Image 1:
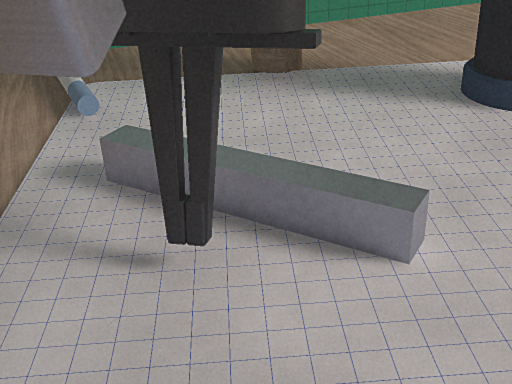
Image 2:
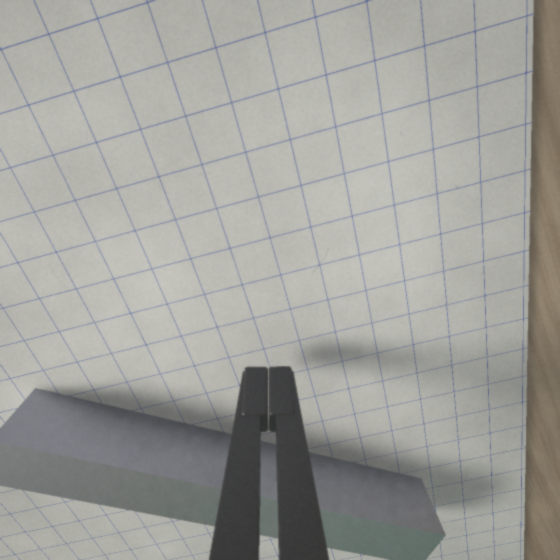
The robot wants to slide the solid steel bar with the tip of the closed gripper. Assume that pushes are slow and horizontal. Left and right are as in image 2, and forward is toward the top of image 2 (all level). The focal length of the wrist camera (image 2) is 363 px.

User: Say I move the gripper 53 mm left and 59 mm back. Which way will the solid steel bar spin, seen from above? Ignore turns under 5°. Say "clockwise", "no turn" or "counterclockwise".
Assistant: counterclockwise

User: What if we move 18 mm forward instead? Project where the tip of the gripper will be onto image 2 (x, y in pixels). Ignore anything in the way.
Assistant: (267, 334)

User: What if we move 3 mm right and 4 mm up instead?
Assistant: (277, 383)

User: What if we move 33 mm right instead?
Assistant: (356, 373)
